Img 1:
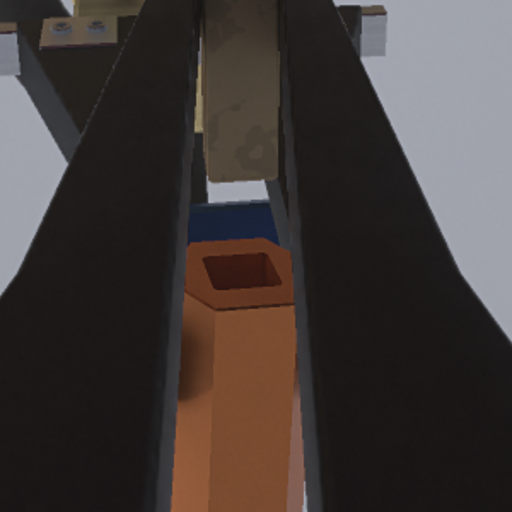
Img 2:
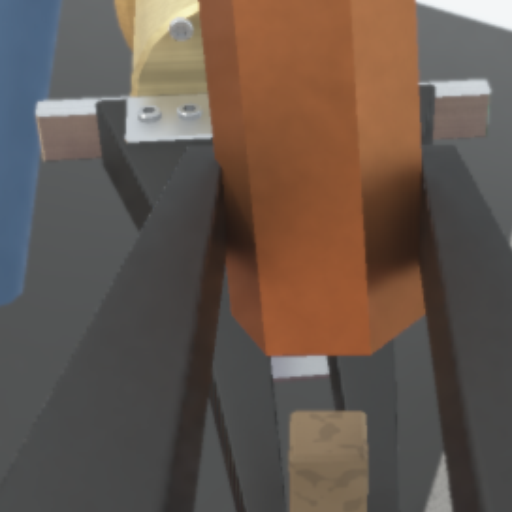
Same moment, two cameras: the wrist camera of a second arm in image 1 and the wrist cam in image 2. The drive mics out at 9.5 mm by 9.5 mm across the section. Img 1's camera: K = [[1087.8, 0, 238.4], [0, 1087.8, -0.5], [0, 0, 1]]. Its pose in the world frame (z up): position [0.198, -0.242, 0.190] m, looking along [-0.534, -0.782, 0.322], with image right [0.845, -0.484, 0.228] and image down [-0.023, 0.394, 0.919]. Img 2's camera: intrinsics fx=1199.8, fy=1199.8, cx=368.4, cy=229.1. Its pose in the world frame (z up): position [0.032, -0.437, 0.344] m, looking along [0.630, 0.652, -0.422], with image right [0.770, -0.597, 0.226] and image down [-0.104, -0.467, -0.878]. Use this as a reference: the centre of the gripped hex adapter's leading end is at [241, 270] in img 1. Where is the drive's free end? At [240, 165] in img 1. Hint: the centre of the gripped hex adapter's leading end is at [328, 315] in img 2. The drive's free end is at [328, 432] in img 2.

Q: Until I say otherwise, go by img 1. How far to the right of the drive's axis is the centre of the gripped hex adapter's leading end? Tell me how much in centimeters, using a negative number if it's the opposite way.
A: 0.00
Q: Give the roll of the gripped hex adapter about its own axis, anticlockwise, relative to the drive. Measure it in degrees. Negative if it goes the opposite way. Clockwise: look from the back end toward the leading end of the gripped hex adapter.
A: -6.5
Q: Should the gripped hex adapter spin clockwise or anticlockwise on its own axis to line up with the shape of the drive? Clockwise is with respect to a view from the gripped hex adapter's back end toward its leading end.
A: anticlockwise
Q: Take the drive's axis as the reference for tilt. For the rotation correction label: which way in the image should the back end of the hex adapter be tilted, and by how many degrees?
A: Right, 2.9°
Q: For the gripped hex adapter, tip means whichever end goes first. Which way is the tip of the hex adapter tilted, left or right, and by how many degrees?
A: Right, 2.9 degrees
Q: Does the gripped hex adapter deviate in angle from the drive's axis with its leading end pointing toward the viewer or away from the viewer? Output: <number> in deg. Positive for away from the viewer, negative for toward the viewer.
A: +7.3
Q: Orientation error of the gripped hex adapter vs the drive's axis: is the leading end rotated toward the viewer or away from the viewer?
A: away
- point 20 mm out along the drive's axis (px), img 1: [241, 287]
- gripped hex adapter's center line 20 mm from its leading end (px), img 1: [236, 394]
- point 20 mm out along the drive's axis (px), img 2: [328, 295]
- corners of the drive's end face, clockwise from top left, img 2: [295, 411], [361, 410], [363, 454], [293, 454]
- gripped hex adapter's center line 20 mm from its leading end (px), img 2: [316, 152]
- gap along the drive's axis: 1.71 cm
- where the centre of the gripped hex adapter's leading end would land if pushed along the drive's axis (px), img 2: [328, 432]
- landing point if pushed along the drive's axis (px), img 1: [240, 166]
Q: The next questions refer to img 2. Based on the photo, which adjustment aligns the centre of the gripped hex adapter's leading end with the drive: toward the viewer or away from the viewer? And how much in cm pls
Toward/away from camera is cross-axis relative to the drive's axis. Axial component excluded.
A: 0.01 cm toward
